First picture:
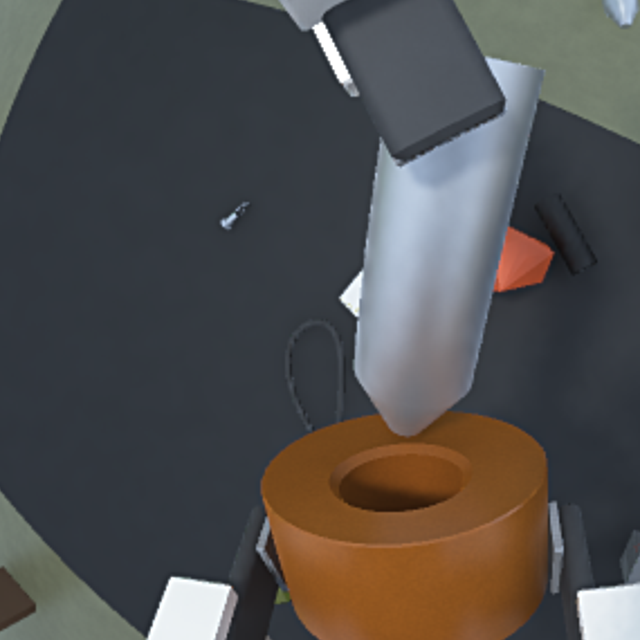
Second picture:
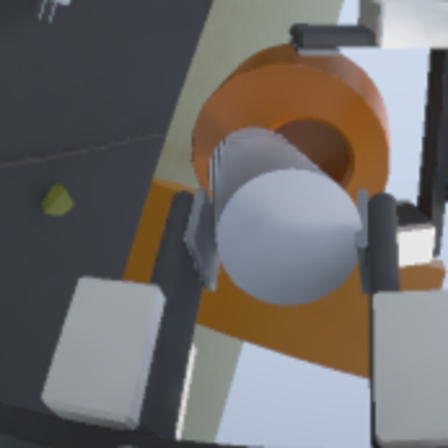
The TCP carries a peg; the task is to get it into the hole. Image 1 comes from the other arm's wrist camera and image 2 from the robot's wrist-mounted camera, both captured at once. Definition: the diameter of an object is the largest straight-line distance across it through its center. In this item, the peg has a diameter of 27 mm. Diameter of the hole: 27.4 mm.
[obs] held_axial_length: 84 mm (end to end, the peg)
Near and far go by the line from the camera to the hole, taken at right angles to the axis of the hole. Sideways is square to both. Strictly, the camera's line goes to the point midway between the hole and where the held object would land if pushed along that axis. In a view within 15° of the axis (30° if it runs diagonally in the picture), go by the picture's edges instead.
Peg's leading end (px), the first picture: (405, 424)
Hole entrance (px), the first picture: (400, 473)
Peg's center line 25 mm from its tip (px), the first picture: (418, 337)
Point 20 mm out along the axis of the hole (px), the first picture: (390, 386)
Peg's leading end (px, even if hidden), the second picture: (250, 163)
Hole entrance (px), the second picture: (305, 161)
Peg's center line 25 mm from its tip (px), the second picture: (258, 178)
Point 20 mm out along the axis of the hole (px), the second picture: (298, 187)
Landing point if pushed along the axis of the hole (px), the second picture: (252, 158)
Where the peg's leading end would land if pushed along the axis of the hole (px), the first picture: (407, 441)
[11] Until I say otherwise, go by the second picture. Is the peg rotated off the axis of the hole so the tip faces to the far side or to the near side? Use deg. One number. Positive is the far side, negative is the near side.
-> +18.6
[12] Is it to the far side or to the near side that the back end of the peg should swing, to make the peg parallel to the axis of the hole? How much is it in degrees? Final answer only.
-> Far side, 18.6°
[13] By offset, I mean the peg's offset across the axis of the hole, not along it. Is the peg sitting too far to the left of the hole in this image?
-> Yes
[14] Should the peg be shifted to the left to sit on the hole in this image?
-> No
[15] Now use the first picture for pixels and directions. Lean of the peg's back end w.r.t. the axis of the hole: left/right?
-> Right
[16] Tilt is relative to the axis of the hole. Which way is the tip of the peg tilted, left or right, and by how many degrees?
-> Left, 10.5 degrees
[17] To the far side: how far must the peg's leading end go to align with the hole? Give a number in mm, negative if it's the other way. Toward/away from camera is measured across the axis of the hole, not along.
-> -16.9
